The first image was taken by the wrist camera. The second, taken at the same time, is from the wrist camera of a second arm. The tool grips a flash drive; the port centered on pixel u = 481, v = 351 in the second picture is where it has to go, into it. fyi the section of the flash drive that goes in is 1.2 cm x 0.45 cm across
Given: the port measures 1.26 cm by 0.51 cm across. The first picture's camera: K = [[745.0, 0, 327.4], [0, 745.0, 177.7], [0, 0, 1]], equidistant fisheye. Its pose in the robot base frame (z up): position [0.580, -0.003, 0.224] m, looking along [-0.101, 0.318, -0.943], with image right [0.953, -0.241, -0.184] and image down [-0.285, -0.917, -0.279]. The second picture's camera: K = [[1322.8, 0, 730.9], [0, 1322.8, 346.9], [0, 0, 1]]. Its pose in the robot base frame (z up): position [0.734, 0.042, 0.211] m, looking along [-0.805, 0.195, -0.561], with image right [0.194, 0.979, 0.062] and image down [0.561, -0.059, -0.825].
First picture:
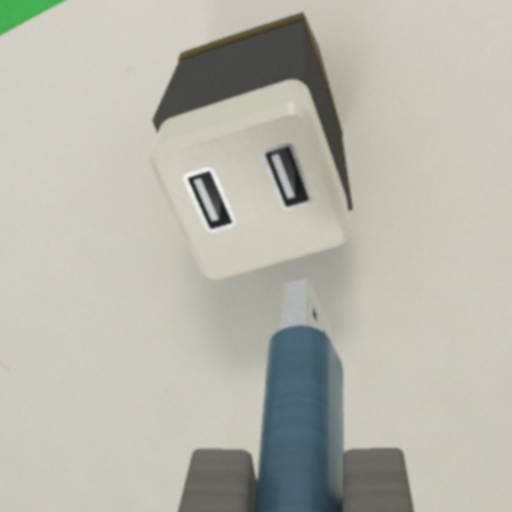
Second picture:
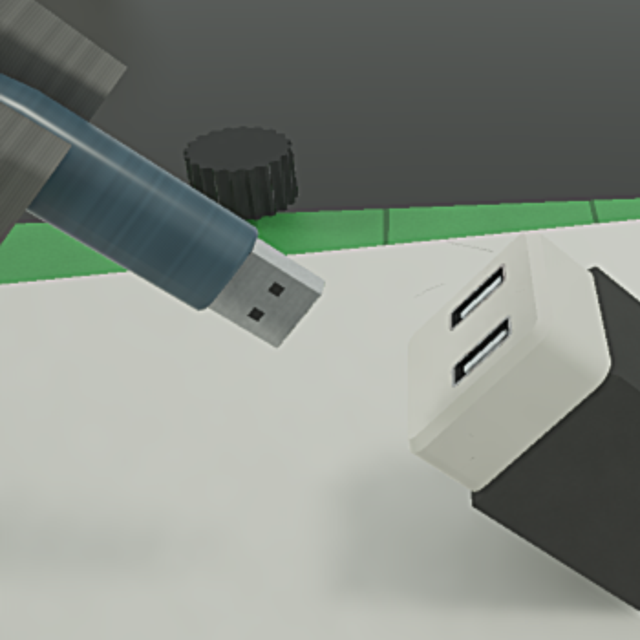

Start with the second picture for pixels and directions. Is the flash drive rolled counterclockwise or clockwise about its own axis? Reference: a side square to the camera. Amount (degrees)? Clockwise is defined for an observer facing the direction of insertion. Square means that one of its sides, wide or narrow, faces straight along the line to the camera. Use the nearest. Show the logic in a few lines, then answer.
Across its tip, its midline runs from [279, 342] to [324, 287]
Square to the camera, that would run from [279, 348] to [324, 281]
So it's rolled about 28° clockwise
=> clockwise, 28°

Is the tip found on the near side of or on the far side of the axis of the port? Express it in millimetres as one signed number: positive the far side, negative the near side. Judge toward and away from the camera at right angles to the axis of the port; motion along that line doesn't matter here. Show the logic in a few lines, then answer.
The second picture: tip at [301, 315], port at [481, 351]
The first picture: tip at [307, 305], port at [287, 177]
Let g be the gap along the axis, d the offset away from the second picture's camera, and s the offset downward in the second picture
s ≈ 11.1 mm
In the second picture it looks 24.8 mm out along the axis: 0.91 g + 0.4 d - 0.01 s = 24.8
In the first picture it looks 3.8 mm across the axis (right is positive): -0.68 d + 0.73 s = 3.8
Solving: g = 24.6 mm, d = 6.3 mm
=> 6.3

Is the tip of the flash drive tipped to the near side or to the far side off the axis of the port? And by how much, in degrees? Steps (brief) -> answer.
If it were straight, the flash drive would be seen about 73° from end-on
It's seen about 79° from end-on
Its tail end leans 79 - 73 = 6° to the far side, so its tip points to the near side
=> near side, 6°

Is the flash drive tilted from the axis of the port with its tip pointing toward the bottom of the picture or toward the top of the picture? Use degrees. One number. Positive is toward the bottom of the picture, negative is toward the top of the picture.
-3

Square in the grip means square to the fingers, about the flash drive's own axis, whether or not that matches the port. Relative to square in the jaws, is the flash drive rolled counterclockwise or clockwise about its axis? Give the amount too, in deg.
counterclockwise, 17°
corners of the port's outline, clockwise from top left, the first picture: [264, 153], [289, 145], [310, 200], [285, 207]
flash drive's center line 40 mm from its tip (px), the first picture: [301, 504]
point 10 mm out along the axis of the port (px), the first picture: [287, 202]
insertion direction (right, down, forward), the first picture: [-0.04, -0.46, 0.89]
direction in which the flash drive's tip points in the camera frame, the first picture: [0.00, -0.55, 0.83]
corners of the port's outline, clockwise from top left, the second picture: [454, 366], [507, 317], [509, 335], [454, 385]
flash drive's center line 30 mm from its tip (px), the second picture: [115, 202]
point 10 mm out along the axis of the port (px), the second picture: [432, 316]
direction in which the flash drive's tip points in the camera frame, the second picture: [0.73, 0.52, 0.44]
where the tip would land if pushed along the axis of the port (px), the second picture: [427, 399]
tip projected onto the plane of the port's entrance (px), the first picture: [305, 231]
